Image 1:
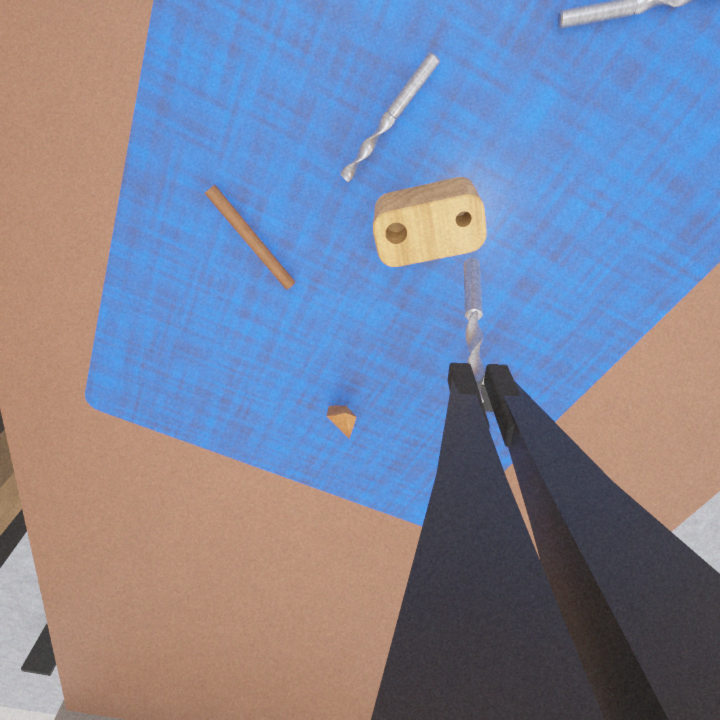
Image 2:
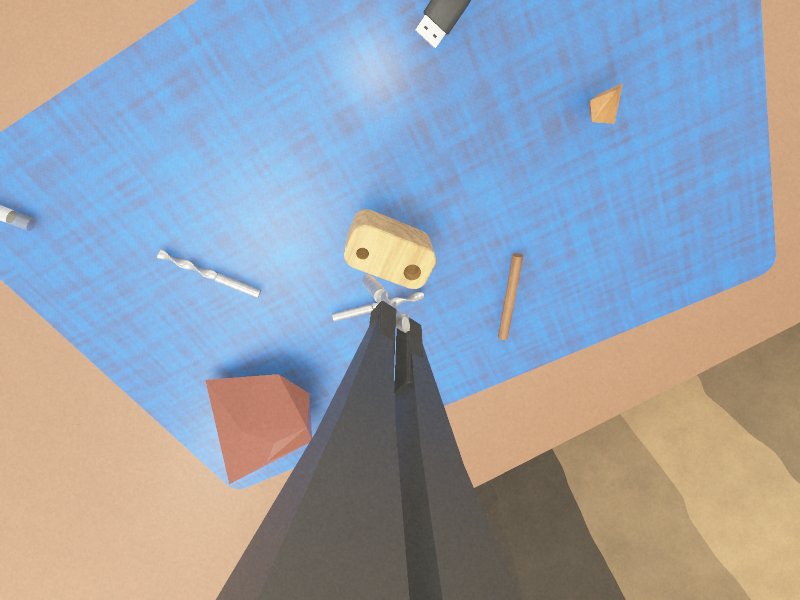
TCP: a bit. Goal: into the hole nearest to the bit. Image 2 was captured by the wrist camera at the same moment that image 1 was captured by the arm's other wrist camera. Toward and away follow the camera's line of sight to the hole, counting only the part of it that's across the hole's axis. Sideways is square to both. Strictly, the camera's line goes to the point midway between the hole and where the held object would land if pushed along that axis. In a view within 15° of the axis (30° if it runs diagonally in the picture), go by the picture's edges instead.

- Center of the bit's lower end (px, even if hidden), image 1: [471, 262]
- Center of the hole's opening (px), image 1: [463, 219]
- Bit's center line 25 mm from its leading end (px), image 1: [473, 305]
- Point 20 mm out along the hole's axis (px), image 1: [468, 233]
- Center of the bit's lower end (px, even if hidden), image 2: [367, 280]
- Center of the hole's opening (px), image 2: [362, 253]
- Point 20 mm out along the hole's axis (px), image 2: [361, 267]
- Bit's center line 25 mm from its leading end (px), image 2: [378, 292]
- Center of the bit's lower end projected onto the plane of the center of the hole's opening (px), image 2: [368, 249]
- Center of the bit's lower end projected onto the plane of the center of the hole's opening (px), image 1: [459, 227]
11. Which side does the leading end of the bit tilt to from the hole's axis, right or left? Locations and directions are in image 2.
Left
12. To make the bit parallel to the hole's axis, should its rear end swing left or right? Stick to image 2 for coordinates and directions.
Left
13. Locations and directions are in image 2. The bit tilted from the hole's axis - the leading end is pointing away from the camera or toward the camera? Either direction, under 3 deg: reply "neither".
Away
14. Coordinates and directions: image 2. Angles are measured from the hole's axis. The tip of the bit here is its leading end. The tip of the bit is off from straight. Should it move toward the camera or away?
toward
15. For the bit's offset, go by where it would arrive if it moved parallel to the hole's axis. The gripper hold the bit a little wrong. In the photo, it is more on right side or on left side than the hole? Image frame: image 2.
Right side
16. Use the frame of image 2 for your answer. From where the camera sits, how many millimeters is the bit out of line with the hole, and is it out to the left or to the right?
3.4 mm, to the right
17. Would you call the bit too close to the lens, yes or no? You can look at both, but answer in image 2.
Yes
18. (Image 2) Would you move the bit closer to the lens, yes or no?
No
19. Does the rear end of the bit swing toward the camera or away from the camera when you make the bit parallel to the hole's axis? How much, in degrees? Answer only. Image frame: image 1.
14 deg toward
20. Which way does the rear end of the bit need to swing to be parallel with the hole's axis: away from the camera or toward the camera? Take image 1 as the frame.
Toward
